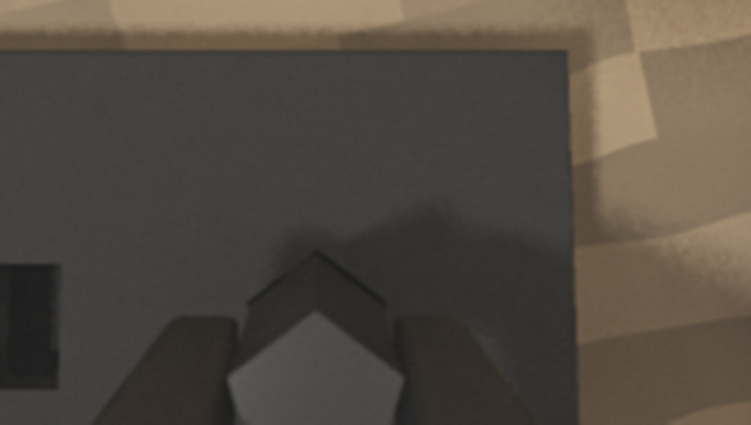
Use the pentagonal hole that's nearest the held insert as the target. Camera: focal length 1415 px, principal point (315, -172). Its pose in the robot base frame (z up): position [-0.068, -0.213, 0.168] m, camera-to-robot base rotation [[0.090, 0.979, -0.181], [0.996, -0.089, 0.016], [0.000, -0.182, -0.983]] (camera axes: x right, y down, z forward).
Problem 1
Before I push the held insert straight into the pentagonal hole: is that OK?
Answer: Yes. It's lined up and straight, so push it straight in.

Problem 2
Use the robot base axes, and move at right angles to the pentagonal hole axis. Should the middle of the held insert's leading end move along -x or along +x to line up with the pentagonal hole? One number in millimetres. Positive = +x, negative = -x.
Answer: 0.2

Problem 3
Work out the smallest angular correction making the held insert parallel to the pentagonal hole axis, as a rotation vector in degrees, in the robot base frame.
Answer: [0, 0, 0]

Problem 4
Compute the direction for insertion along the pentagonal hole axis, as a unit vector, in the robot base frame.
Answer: [0.00, 0.00, -1.00]

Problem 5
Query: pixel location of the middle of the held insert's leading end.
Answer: (315, 327)

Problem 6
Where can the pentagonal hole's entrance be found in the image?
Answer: (317, 326)

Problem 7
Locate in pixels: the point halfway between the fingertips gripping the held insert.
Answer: (315, 337)

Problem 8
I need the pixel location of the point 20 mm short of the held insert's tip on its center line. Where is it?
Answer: (315, 366)

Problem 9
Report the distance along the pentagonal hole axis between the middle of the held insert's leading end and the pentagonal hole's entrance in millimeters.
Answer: Hard to tell when looking along the axis: roughly 0 to 15 mm. A look from the side would help.

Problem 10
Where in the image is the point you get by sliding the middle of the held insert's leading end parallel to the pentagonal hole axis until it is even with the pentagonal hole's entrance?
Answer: (315, 324)

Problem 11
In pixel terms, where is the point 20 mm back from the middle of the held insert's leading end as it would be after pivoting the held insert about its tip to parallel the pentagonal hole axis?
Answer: (315, 366)

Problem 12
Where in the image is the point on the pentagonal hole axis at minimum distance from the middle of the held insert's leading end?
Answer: (317, 329)
